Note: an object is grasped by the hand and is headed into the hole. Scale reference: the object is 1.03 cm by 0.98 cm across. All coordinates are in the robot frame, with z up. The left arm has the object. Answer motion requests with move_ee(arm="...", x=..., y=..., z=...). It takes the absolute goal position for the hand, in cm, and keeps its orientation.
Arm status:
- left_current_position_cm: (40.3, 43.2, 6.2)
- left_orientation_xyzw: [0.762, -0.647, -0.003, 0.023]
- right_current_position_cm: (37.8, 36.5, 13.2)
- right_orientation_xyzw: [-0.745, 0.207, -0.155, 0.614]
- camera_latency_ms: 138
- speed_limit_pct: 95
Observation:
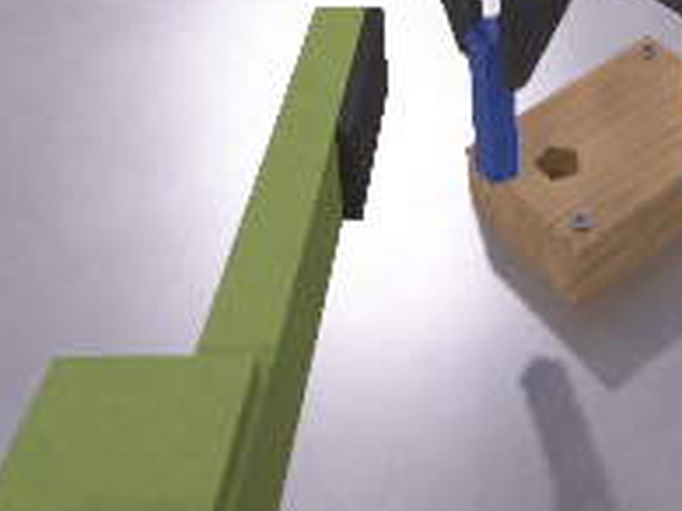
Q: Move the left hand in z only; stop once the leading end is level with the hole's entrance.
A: move_ee(arm="left", x=40.3, y=43.2, z=5.2)
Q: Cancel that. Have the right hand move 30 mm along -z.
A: move_ee(arm="right", x=37.8, y=36.5, z=10.2)
